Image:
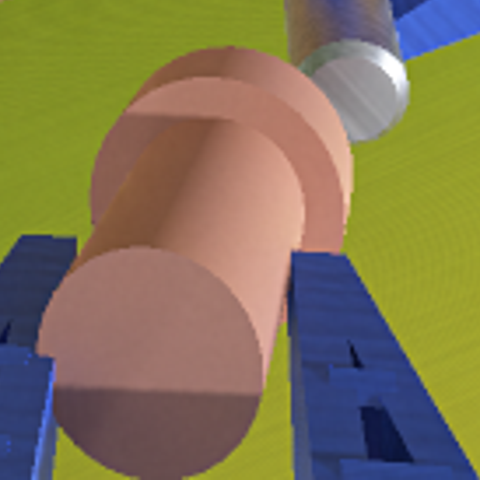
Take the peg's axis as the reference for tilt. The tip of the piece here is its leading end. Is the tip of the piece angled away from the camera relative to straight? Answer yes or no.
yes
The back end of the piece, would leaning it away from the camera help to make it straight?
Yes
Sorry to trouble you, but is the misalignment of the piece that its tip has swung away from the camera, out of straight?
Yes
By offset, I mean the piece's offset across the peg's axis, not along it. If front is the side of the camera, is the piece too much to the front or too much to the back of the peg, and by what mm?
Too much to the back, 1 mm.
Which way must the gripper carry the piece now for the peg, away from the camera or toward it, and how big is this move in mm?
Toward the camera, 1 mm.
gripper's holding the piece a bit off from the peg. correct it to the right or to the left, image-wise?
to the right
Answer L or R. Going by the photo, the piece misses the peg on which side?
L
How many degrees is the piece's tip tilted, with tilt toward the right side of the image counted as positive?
7°
